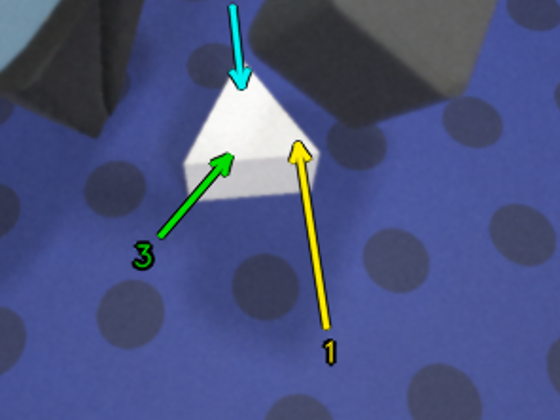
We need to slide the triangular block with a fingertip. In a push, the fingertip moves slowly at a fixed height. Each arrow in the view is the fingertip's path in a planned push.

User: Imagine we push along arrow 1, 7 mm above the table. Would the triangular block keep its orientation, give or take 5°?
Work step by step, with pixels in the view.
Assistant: The push goes from (326, 327) to (298, 144).
In the view, it goes mostly up.
The center of mass is at (247, 144). Projected to the push's height, it's at (247, 152).
The push's line passes right of the center of mass.
Pushing up, right of the center of mass, turns it counterclockwise.
Answer: No.
